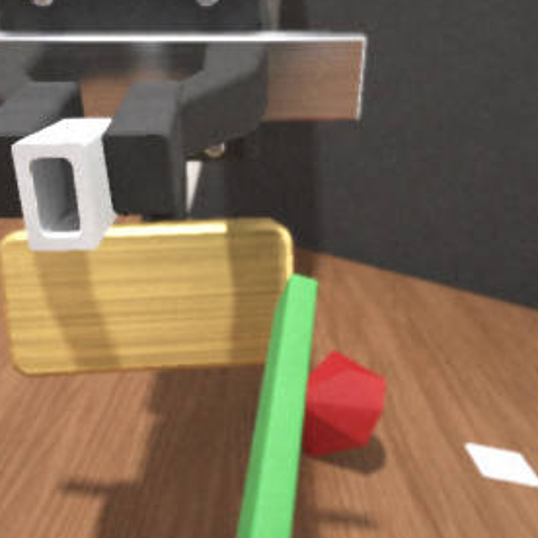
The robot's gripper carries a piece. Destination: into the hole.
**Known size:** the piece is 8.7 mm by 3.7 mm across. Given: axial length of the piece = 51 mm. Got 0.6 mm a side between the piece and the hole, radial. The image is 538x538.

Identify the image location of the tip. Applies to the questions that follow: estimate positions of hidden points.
[295, 298]
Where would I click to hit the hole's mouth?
[56, 198]
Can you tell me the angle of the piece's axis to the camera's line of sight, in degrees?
48°
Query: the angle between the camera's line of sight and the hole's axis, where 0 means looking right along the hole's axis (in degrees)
22°
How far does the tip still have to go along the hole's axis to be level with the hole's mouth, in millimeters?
2.1 mm
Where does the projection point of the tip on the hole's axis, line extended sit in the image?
[51, 203]
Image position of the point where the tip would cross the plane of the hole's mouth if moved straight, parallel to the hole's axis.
[293, 291]
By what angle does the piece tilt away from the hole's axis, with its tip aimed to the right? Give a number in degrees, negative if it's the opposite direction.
4
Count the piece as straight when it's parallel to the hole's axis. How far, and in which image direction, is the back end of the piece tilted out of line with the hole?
4° to the left
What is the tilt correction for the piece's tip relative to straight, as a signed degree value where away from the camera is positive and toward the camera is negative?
+26°
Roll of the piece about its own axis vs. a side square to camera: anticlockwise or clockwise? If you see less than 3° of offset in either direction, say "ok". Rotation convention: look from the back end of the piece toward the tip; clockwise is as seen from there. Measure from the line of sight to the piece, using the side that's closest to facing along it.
clockwise
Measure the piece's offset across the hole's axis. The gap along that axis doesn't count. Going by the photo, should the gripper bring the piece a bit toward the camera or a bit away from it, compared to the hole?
A bit toward the camera, 4.4 mm.
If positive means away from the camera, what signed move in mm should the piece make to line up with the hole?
-4.4 mm
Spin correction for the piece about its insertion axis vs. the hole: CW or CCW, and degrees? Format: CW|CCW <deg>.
CCW 16
